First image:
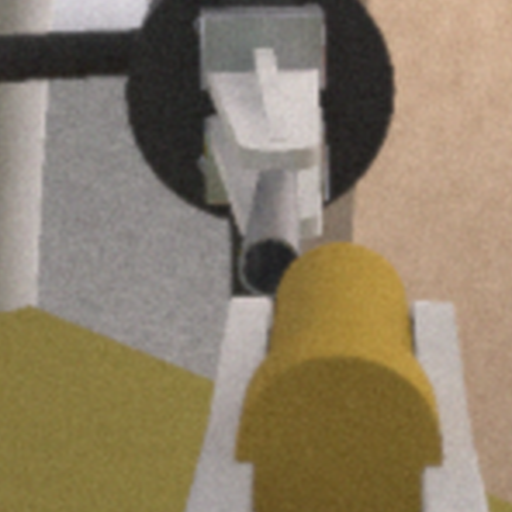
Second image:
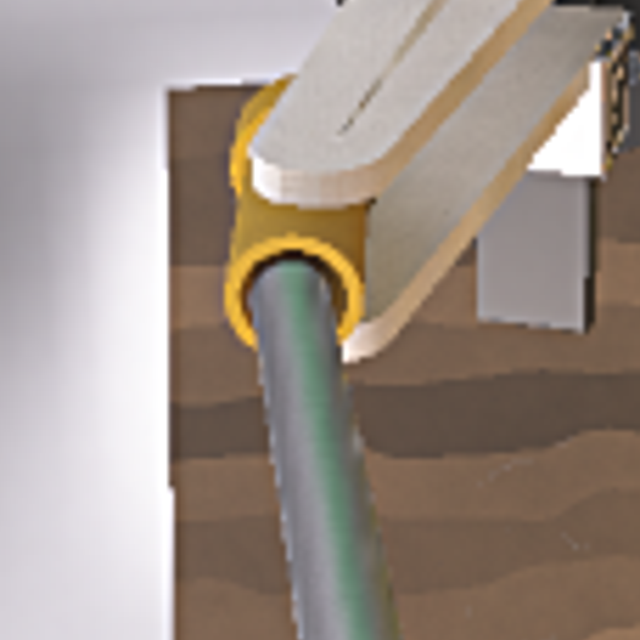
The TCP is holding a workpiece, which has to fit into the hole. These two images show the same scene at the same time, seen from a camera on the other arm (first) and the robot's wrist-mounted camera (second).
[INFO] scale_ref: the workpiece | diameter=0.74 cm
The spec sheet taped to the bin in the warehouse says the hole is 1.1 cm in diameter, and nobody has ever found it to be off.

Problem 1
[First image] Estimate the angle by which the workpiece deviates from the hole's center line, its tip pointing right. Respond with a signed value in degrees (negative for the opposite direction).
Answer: 2
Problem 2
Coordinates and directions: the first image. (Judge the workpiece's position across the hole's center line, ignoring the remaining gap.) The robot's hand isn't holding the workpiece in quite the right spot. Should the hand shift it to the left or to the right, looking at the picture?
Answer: It should shift it to the right.
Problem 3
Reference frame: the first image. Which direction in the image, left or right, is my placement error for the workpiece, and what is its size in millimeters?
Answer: Left, 9 mm
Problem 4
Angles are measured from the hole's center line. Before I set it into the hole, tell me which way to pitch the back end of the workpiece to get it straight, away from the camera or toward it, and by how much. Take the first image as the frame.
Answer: Toward the camera by 7°
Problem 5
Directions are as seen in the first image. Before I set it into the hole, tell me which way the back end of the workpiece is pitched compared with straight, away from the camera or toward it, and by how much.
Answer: Away from the camera by 7°
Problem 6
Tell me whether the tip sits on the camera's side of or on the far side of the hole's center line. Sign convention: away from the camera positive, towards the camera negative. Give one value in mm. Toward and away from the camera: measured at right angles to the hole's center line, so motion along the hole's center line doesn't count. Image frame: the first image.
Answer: 2
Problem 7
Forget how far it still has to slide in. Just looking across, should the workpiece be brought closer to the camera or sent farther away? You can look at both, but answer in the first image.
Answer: closer
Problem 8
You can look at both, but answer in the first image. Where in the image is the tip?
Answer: (269, 266)
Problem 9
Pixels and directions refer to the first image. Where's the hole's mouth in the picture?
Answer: (341, 305)
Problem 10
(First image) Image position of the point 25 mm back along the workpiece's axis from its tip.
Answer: (272, 236)
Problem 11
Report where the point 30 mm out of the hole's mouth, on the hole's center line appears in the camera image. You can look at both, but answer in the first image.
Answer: (343, 232)
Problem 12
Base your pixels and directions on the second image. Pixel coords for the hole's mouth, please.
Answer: (293, 299)
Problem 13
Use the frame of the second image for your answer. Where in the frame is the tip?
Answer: (290, 299)
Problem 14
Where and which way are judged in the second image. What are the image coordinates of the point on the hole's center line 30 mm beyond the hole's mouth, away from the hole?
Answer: (278, 452)
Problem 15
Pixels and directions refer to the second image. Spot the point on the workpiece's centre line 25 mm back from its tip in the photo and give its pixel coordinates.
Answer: (312, 424)
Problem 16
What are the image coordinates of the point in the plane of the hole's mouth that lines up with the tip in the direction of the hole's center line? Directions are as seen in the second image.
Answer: (298, 220)
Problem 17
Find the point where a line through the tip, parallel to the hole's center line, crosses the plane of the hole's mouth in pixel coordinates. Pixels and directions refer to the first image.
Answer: (260, 311)
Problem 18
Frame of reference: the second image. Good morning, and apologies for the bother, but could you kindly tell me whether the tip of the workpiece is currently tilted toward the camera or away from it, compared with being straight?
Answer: Away
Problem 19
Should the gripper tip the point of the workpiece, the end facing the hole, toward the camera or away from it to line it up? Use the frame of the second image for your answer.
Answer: Toward the camera
